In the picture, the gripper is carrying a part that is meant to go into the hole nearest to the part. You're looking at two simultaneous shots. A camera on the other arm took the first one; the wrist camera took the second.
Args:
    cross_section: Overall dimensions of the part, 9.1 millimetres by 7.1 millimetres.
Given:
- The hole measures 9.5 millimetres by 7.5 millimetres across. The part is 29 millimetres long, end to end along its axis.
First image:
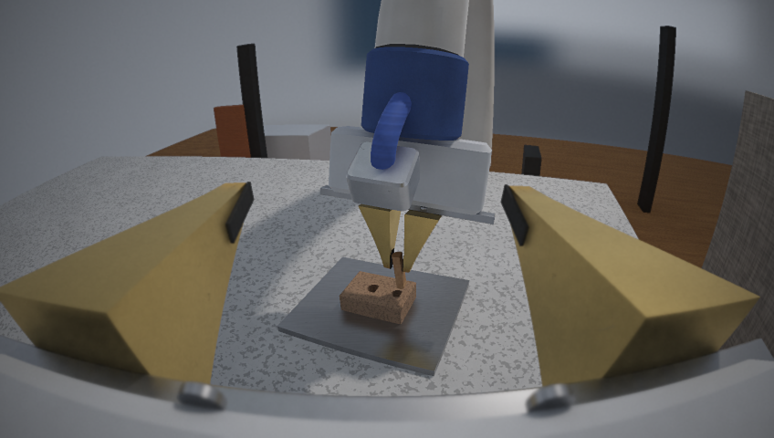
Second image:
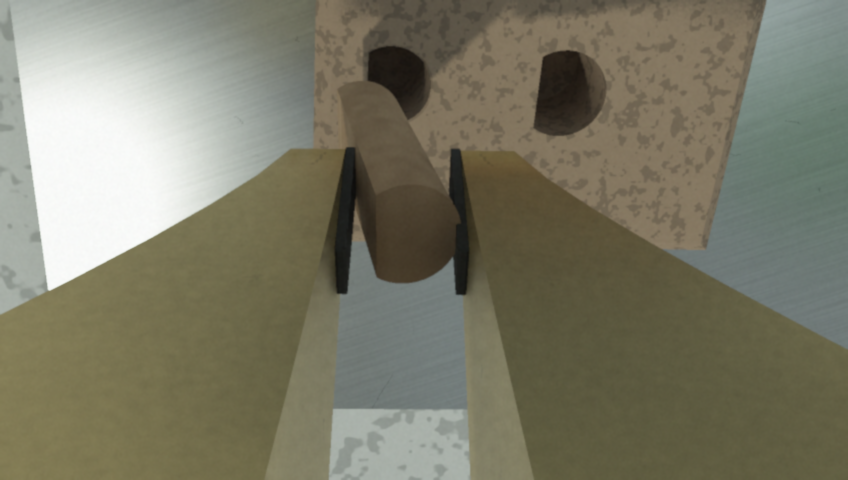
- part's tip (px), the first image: (402,285)
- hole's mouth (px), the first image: (397,293)
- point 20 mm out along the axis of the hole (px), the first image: (396,272)
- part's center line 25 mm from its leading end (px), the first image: (398,258)
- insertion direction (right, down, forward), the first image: [0.03, 0.90, 0.43]
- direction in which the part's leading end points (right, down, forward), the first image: [0.14, 0.90, 0.40]
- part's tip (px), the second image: (361,120)
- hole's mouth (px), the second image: (391,86)
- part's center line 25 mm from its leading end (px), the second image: (399,215)
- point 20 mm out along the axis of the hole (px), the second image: (401,148)
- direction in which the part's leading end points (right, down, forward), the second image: [-0.20, -0.44, 0.88]
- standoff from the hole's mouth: 7 mm
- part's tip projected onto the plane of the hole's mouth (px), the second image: (359,100)
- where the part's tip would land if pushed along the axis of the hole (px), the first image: (402,292)
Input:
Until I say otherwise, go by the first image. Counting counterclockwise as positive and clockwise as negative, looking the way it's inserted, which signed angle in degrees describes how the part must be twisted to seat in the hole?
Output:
-3°
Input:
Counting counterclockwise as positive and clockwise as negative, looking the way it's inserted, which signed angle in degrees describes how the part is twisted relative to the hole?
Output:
3°
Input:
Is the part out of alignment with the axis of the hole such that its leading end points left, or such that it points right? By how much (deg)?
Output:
right, 6°
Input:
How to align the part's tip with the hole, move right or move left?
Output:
left
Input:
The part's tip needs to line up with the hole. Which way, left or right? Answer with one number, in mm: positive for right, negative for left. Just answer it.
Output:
-4
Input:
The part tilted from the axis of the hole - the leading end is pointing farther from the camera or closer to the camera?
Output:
closer
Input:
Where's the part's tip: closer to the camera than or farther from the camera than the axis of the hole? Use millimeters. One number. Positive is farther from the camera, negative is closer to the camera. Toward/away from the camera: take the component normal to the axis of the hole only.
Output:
0
